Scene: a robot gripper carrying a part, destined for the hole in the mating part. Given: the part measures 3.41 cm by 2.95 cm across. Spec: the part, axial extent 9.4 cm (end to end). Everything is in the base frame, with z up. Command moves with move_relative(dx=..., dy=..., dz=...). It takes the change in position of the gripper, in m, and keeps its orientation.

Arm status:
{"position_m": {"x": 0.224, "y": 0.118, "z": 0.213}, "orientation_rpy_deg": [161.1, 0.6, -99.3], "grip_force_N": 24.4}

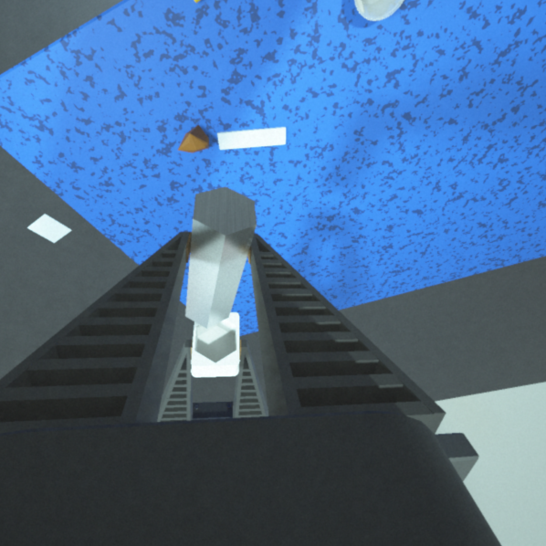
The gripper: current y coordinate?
0.118 m

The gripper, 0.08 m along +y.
move_relative(dx=0.000, dy=0.080, dz=0.000)
